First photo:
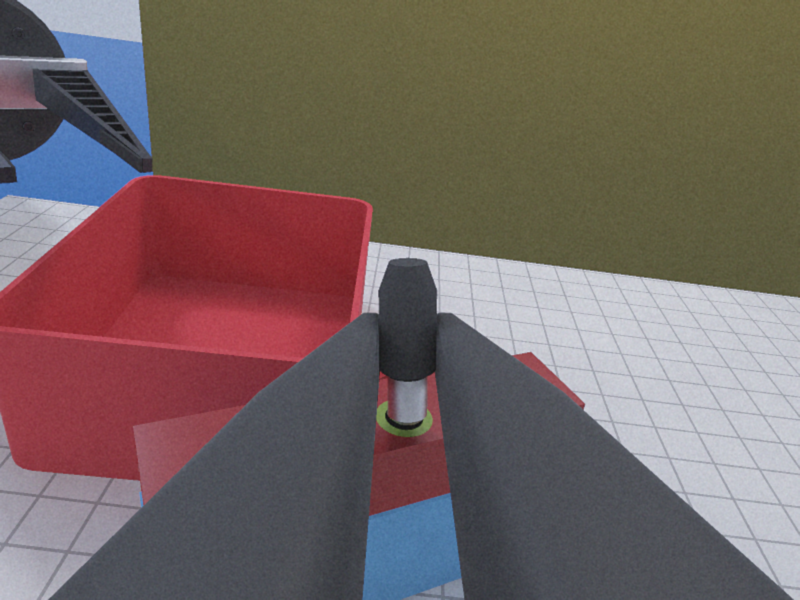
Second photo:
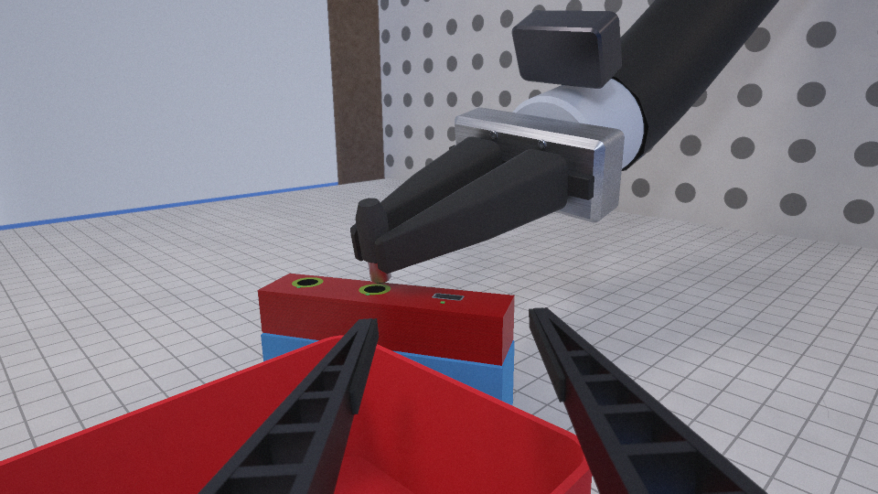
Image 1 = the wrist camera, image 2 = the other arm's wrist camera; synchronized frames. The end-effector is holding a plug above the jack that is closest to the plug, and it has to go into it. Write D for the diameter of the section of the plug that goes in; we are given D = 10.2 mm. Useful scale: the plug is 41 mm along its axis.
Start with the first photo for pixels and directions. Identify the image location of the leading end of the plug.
[407, 418]

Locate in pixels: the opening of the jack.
[404, 417]

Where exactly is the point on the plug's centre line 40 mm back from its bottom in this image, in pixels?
[407, 267]

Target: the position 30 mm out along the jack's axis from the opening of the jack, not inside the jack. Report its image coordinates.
[419, 322]

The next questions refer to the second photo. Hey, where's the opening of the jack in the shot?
[374, 289]

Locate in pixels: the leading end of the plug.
[381, 279]

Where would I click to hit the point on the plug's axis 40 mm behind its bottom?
[369, 204]

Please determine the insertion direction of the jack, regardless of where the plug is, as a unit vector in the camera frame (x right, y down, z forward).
[0.01, 0.96, 0.26]

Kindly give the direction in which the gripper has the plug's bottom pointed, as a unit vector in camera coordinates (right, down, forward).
[0.08, 0.87, 0.49]

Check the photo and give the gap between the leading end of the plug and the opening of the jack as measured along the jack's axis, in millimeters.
3.6 mm

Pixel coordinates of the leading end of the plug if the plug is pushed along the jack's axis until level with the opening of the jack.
[381, 286]

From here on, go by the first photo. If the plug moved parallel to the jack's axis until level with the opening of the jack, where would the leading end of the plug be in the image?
[405, 429]

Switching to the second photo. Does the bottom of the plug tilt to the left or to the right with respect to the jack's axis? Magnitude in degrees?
Right, 6°

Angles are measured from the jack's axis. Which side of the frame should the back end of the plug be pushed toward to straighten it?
Right

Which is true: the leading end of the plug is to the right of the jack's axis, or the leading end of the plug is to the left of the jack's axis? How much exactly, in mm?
Right, 3.3 mm

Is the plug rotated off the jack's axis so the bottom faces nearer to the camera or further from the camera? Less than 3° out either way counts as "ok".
Further

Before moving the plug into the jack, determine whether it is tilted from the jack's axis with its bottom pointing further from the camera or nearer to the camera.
Further

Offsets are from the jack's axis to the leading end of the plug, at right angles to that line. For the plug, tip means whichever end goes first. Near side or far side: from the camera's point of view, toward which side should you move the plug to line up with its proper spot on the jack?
Near side

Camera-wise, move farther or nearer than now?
Nearer

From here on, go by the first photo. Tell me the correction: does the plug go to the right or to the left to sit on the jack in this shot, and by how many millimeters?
To the left, 0.9 millimeters

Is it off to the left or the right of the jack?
right
